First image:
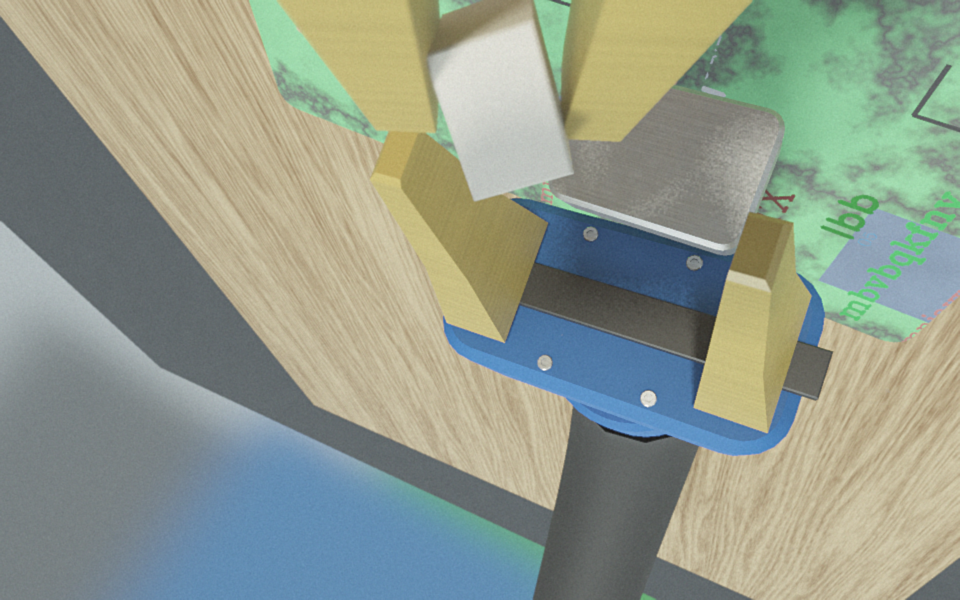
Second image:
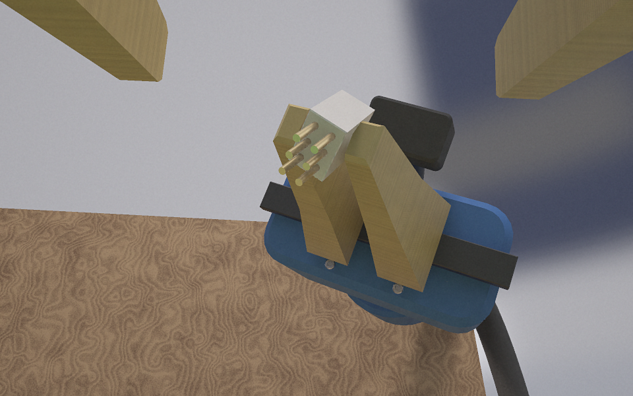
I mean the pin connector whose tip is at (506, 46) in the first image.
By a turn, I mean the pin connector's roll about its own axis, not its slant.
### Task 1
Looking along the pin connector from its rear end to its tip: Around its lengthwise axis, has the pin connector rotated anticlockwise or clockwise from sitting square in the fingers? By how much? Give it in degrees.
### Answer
Anticlockwise, 19.8 degrees
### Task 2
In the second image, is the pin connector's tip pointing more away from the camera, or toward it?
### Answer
Toward
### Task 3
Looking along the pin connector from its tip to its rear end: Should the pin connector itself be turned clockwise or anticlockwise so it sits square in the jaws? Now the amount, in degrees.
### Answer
Anticlockwise, 19.8 degrees
